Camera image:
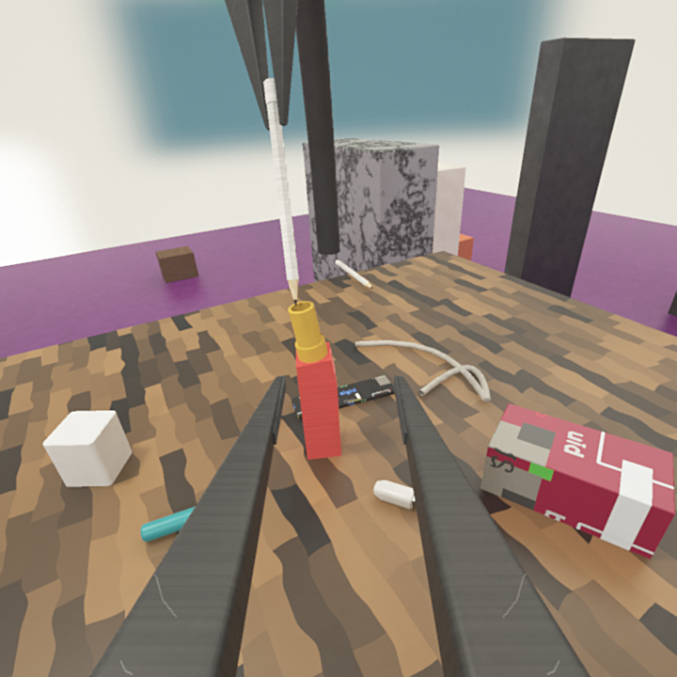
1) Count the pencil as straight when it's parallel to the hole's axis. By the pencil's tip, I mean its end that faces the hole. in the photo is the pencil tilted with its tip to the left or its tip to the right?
left
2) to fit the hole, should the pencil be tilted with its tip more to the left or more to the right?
right
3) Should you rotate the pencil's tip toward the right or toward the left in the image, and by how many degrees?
Toward the right, 8°
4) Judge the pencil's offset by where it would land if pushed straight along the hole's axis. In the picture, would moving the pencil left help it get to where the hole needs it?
No
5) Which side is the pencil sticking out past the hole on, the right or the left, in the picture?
left
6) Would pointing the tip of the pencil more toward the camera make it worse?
Yes
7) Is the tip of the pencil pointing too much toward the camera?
Yes
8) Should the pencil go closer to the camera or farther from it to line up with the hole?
Farther
